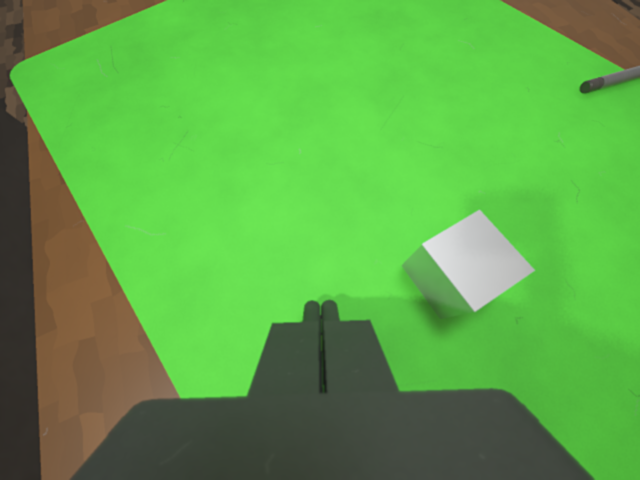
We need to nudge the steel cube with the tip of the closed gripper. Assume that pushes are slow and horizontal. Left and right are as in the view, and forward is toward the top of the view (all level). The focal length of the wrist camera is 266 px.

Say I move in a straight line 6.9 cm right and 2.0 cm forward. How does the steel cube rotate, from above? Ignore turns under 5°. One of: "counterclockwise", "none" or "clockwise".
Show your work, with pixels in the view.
The push goes from (320, 313) to (442, 275).
In the view, it goes mostly right.
The center of mass is at (458, 267). Projected to the push's height, it's at (452, 271).
The push's line passes through the center of mass.
Pushing right, through the center of mass, slides it with almost no turn.
Answer: none
